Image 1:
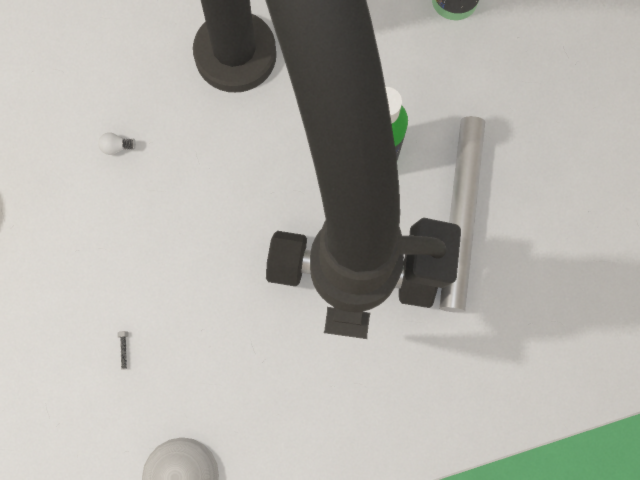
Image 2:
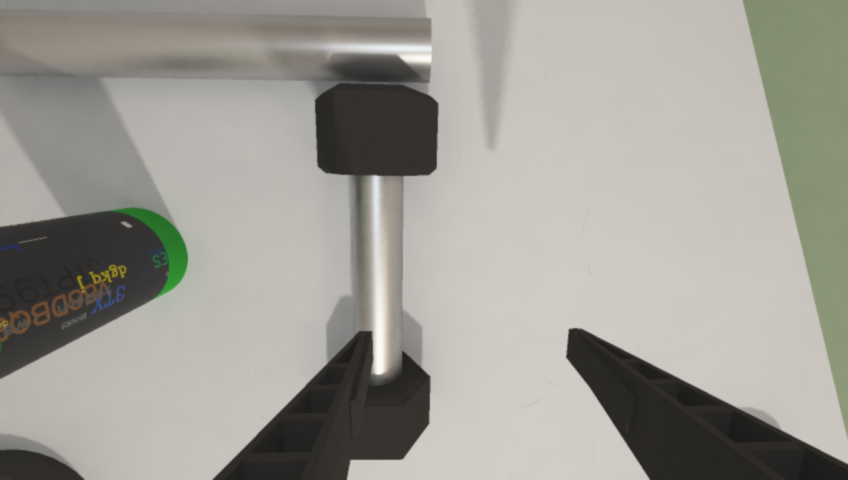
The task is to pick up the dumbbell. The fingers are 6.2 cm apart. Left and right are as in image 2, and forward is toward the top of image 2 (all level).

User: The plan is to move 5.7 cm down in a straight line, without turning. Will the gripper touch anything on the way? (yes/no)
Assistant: yes
